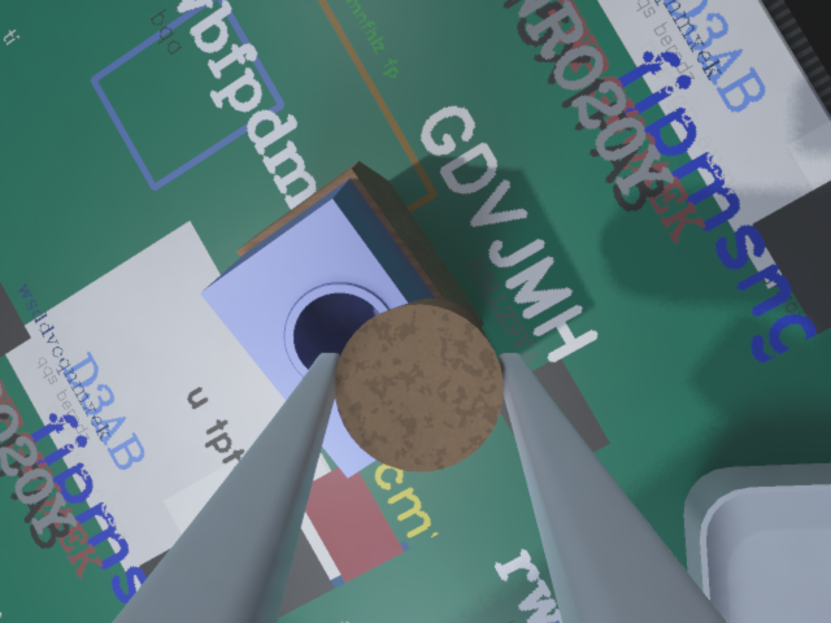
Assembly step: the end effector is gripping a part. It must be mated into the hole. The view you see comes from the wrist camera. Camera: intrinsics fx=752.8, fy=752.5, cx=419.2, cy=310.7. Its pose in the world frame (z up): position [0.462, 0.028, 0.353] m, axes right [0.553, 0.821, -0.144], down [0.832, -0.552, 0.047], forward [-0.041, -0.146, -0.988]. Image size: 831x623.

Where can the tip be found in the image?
[432, 353]
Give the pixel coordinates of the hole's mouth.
[340, 338]
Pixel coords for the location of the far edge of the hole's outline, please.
[335, 382]
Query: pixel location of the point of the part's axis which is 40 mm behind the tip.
[419, 385]
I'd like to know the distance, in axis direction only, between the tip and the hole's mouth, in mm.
46.8 mm
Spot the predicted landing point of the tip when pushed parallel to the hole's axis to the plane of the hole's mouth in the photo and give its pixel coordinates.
[428, 299]
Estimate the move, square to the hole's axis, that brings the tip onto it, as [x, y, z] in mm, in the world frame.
[-4.7, -26.8, 1.3]
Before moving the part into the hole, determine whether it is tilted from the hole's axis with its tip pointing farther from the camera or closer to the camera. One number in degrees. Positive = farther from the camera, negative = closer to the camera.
10
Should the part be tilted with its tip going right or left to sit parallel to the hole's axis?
Left
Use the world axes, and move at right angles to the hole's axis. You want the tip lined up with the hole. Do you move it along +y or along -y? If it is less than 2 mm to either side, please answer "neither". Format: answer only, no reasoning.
-y
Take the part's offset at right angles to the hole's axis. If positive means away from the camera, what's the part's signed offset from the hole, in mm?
-14.7 mm
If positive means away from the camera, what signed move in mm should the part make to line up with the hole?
+14.7 mm
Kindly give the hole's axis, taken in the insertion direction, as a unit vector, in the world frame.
[-0.27, 0.00, -0.96]
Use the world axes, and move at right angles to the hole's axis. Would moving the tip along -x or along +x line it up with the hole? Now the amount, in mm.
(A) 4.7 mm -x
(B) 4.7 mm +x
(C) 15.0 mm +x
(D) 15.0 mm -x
A
